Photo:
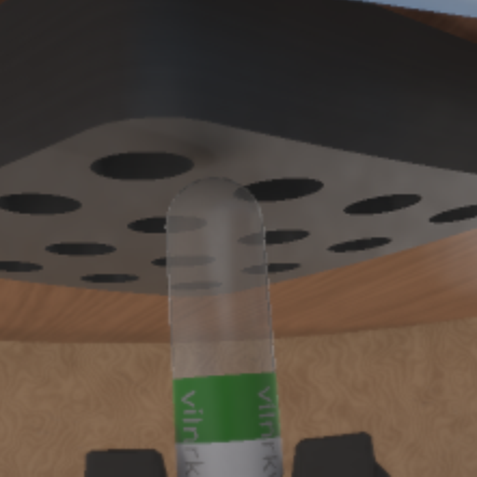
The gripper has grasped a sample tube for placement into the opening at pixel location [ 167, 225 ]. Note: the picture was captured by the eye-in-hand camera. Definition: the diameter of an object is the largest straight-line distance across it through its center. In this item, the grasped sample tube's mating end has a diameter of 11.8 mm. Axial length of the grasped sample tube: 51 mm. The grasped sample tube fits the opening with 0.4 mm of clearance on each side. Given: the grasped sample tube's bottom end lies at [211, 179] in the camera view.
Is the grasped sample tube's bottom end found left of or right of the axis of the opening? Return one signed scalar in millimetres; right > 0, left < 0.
6

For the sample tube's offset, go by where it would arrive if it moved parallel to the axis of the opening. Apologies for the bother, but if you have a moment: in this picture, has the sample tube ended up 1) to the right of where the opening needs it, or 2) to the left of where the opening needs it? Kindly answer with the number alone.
1
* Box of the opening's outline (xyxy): [127, 216, 207, 233]
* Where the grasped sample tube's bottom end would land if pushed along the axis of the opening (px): [210, 167]
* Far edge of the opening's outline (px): [168, 233]

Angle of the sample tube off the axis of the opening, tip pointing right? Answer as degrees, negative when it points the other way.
0.0
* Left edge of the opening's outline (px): [127, 226]
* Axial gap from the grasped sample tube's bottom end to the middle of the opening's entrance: 2 mm
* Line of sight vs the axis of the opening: 77.4°
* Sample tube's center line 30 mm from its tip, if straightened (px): [226, 419]

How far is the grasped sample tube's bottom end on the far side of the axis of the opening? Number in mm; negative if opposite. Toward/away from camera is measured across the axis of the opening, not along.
-32

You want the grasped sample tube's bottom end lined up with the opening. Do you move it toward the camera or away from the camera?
Away
